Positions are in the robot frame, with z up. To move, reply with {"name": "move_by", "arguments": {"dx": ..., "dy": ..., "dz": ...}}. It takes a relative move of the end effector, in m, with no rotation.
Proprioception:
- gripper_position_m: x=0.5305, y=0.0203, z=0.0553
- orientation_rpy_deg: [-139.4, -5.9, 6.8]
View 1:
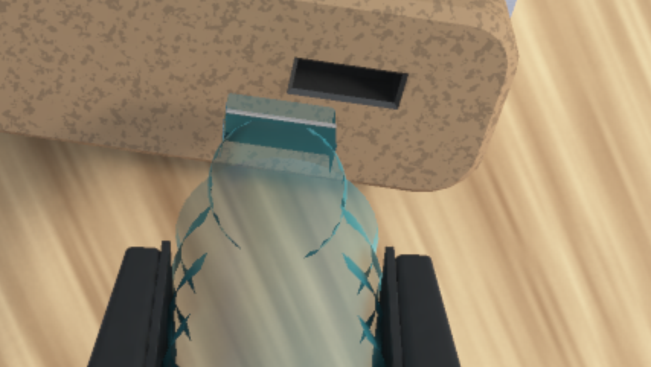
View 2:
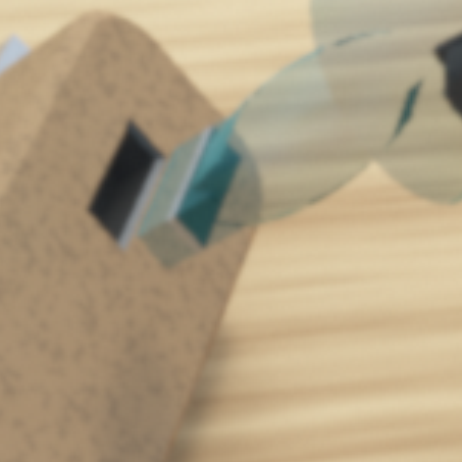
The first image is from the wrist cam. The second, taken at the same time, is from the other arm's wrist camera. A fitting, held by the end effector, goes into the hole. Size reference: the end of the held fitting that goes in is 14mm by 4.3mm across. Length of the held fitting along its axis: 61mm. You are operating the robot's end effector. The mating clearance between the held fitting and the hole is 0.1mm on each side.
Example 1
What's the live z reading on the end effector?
0.0553

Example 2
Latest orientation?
[-139.4, -5.9, 6.8]
